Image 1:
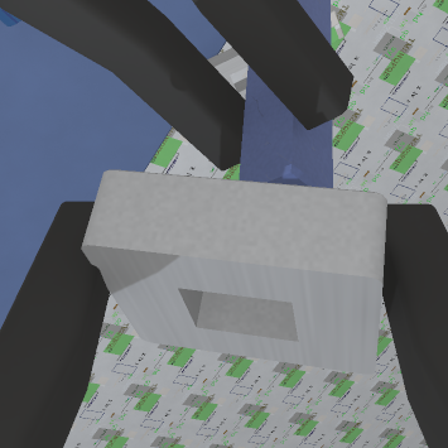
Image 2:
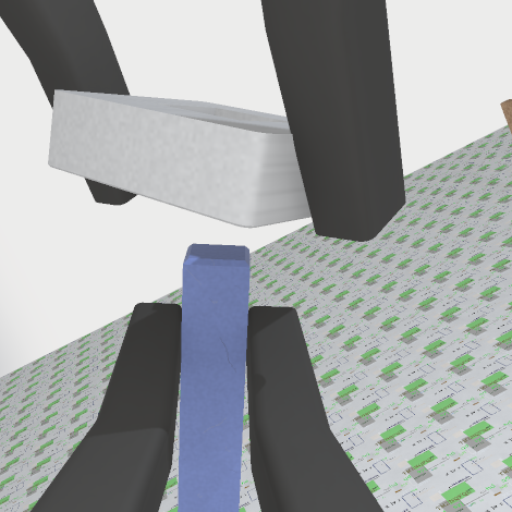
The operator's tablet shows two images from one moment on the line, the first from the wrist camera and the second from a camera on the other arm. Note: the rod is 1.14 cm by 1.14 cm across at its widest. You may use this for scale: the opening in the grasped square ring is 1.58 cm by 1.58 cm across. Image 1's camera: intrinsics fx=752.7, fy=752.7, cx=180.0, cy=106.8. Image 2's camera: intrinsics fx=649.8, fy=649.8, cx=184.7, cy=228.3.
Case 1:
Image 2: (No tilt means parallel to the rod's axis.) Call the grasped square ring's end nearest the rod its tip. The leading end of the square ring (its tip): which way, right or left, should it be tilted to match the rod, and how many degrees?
Right, 7°
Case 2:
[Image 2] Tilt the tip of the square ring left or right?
Right
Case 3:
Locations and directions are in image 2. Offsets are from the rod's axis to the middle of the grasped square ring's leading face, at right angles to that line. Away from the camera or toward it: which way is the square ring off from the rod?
toward
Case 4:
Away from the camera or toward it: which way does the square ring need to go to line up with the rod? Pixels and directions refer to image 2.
away
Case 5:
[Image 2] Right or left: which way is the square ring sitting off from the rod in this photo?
left
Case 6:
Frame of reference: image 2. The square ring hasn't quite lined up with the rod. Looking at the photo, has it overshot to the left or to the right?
It has overshot to the left.
